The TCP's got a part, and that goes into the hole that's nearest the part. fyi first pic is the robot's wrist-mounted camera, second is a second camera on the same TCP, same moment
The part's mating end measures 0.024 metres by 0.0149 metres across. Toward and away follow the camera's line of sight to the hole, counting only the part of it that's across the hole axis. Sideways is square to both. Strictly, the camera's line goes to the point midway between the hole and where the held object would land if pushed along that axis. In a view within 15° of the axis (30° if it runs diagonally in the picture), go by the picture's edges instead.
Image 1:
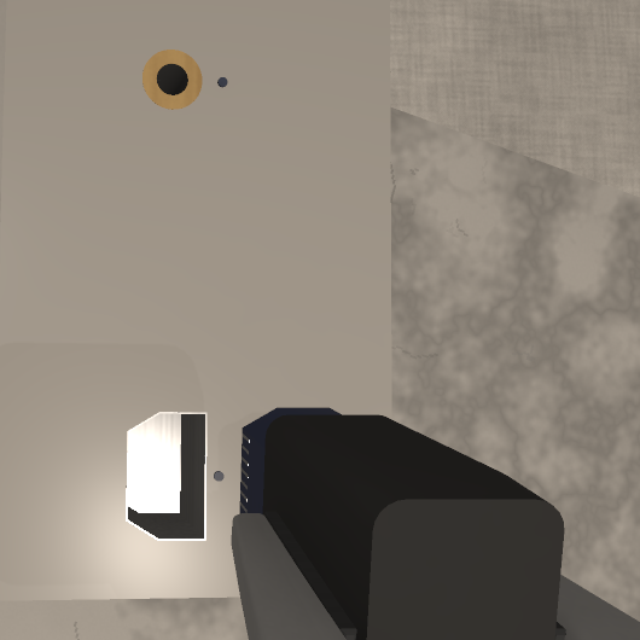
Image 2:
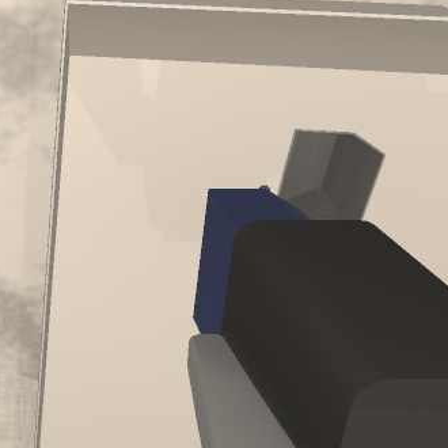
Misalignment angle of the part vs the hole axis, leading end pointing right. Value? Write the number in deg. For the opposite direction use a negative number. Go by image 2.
-8

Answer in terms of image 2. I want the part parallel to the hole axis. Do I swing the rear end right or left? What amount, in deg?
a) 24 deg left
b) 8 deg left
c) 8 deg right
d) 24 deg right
b
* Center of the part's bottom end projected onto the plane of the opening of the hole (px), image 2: (224, 205)
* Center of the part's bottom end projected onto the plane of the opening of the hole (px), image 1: (249, 456)

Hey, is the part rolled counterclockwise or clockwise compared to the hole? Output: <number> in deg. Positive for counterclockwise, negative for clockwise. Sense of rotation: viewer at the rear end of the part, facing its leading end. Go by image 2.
2
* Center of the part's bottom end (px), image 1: (282, 473)
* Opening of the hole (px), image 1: (166, 475)

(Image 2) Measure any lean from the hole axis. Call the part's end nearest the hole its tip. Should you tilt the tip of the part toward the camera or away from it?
toward
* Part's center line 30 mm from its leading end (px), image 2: (344, 393)
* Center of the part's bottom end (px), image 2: (245, 254)
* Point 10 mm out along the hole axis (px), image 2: (347, 227)
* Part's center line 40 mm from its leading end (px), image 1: (432, 617)
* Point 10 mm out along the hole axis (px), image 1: (181, 489)
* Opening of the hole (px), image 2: (324, 193)
